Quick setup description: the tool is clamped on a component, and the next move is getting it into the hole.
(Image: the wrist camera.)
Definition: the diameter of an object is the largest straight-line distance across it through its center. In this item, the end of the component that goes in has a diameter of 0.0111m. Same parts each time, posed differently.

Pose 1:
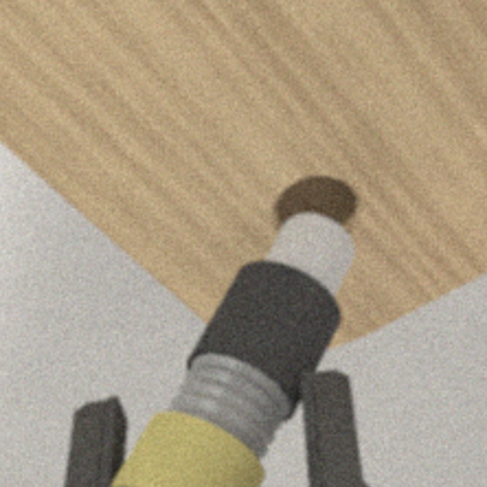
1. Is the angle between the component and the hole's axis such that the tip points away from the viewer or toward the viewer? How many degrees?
toward, 9 deg
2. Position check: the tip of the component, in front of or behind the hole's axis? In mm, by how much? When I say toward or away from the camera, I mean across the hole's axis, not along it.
behind, 1.6 mm
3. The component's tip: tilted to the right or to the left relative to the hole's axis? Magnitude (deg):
right, 28 deg

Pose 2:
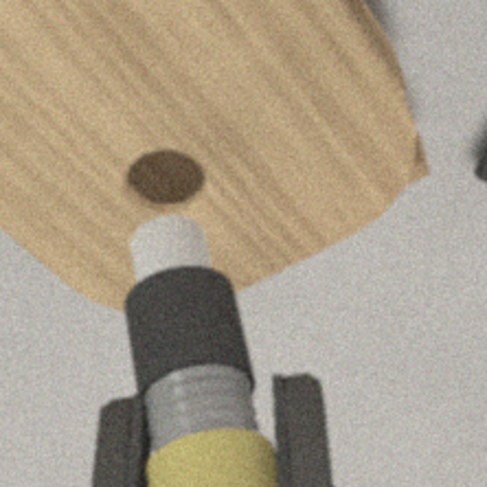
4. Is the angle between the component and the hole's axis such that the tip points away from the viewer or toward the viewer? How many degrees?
toward, 8 deg
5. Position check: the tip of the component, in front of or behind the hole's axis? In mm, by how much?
behind, 2.6 mm
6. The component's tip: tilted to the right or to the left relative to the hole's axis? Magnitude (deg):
left, 10 deg

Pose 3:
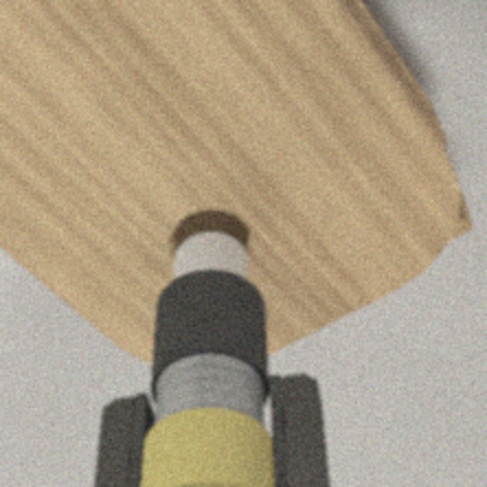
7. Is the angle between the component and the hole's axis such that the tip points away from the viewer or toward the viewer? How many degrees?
0 deg
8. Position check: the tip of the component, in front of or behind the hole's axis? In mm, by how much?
0.0 mm
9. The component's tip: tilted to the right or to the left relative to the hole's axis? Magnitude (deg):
0 deg

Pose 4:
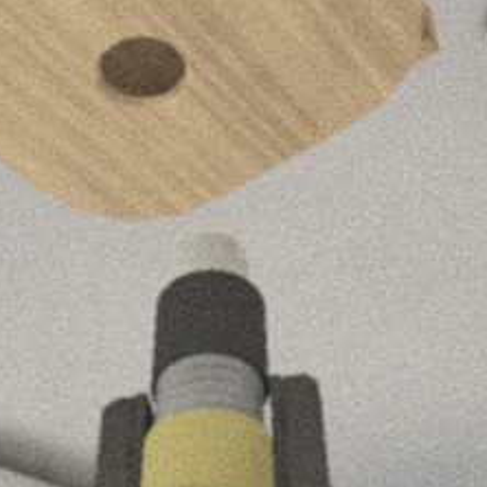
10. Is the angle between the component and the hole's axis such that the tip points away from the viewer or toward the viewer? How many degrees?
away, 11 deg
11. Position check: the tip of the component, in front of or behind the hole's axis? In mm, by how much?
behind, 26.0 mm
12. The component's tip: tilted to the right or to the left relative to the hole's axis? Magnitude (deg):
right, 2 deg

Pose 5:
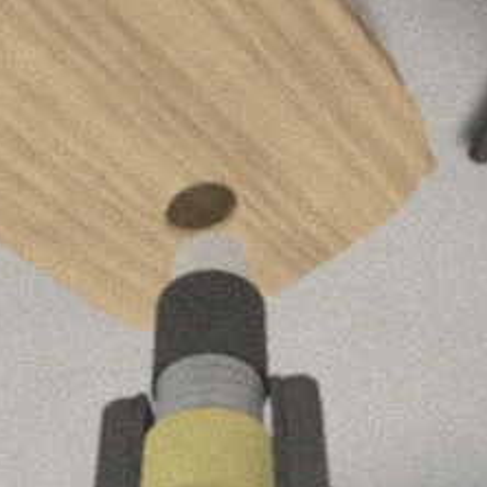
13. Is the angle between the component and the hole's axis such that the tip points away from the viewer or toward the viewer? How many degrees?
away, 8 deg
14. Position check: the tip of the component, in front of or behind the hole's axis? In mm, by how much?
in front, 2.4 mm
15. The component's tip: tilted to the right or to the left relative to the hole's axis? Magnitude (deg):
right, 10 deg

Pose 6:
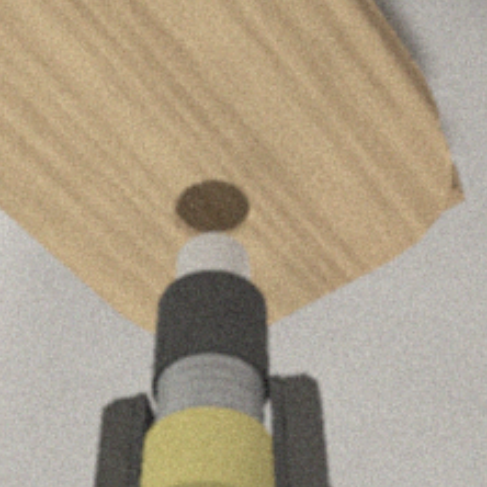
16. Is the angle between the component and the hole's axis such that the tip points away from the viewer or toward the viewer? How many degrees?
0 deg
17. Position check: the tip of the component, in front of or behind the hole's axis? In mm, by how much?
in front, 0.1 mm
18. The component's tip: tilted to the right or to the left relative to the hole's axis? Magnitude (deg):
0 deg

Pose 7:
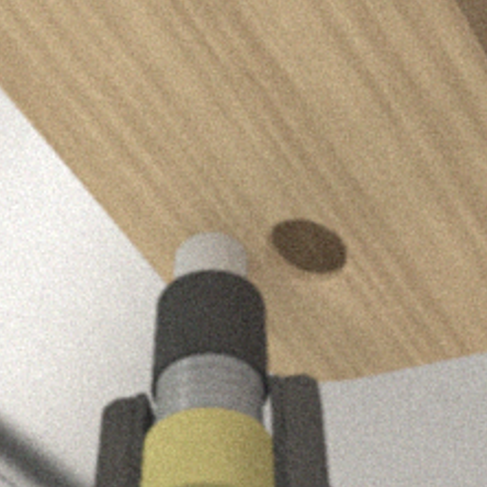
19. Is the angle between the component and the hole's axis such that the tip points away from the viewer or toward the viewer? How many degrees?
away, 10 deg
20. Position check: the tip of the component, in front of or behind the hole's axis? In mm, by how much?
behind, 7.4 mm
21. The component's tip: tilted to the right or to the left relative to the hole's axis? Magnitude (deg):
left, 18 deg
